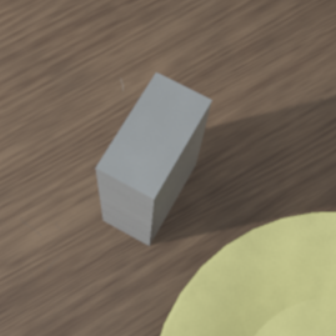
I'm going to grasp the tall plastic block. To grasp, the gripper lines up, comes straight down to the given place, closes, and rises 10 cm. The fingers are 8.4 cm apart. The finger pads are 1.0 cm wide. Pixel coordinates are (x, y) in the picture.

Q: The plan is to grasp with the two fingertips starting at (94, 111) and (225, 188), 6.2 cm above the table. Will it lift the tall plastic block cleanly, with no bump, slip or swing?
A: Yes
